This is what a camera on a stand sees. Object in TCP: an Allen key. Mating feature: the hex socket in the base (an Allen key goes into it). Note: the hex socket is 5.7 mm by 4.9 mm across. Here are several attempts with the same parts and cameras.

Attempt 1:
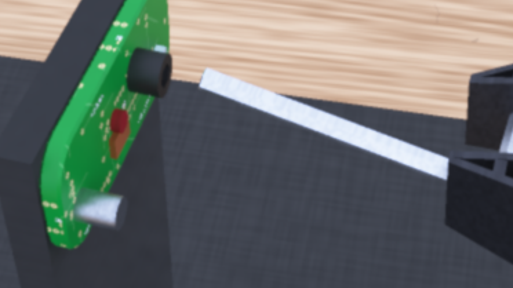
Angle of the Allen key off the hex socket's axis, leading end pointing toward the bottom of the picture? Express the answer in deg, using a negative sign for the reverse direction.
-9
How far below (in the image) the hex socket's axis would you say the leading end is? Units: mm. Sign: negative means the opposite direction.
-1
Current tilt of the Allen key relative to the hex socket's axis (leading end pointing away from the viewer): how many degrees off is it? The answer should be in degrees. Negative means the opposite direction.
-5

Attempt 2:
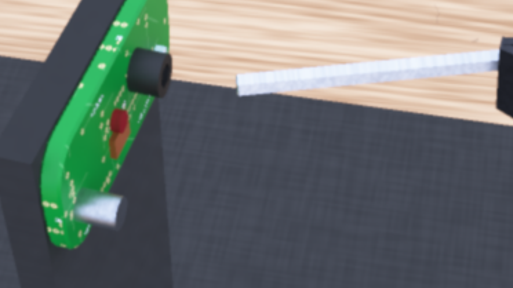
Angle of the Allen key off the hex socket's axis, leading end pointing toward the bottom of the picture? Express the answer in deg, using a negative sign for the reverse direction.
17
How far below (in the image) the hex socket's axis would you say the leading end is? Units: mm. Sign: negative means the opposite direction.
-1
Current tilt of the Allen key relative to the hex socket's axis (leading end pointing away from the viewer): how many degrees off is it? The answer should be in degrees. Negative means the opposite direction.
-14

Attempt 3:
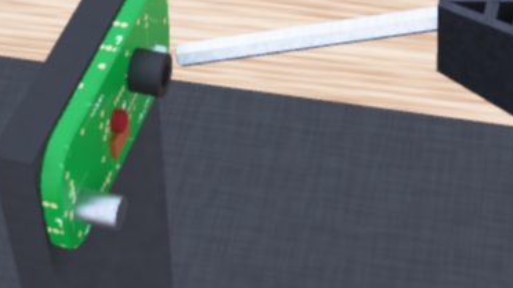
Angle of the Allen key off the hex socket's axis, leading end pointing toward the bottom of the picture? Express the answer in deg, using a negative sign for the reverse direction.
18
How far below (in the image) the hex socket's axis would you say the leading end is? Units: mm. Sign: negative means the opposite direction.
-5
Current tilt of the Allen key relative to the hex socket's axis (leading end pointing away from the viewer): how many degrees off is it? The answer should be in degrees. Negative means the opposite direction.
6

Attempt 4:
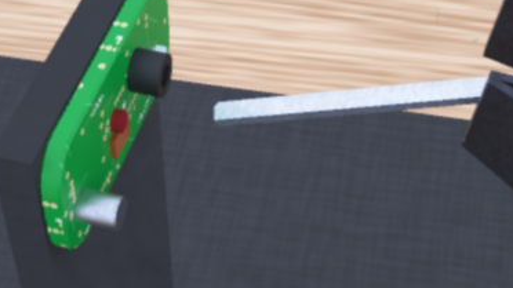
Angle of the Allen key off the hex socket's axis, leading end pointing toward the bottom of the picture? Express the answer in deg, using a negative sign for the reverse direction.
15
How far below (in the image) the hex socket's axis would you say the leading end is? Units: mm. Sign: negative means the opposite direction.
6
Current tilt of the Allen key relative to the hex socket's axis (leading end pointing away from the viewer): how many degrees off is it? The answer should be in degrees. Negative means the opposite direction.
15

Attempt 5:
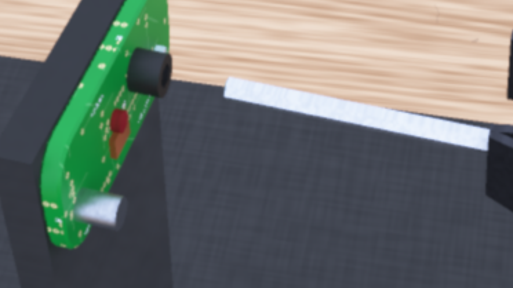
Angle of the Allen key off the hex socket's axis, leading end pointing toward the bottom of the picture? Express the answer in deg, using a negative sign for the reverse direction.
0
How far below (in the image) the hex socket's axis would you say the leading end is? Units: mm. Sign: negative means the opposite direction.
0
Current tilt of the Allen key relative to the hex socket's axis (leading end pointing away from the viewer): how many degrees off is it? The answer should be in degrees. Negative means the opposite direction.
0

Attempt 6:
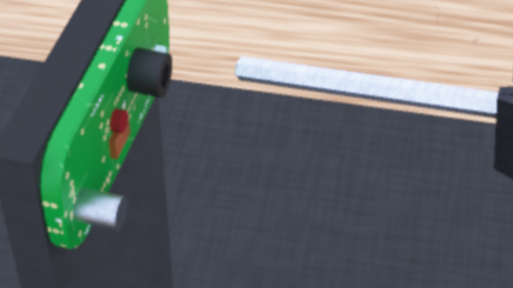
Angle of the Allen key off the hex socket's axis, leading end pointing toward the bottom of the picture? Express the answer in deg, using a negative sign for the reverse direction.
3
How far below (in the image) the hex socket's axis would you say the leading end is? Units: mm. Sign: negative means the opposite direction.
-5
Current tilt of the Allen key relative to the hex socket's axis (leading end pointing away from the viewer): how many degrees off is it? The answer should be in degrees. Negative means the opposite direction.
14

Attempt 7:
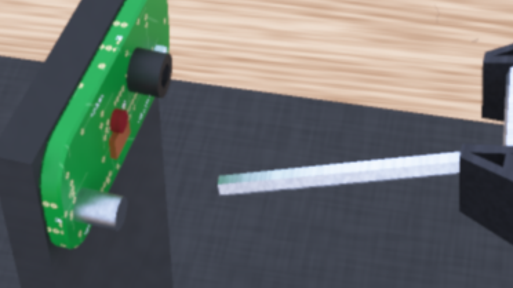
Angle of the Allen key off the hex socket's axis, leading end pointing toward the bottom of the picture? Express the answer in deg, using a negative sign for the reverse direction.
17
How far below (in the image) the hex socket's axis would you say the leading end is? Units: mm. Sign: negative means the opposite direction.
21
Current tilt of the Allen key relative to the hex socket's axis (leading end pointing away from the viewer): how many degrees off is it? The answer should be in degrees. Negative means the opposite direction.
12

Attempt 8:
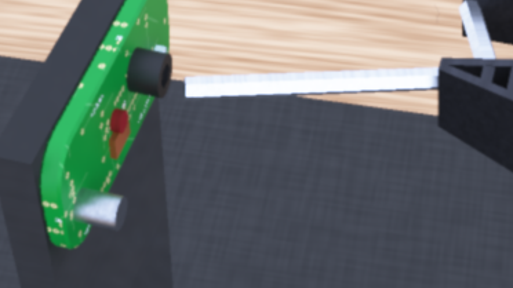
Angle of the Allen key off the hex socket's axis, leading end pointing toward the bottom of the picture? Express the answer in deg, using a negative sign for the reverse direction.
14
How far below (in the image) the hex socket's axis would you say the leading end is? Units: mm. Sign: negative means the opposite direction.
2
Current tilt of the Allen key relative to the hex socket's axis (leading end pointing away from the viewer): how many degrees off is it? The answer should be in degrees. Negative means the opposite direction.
-17
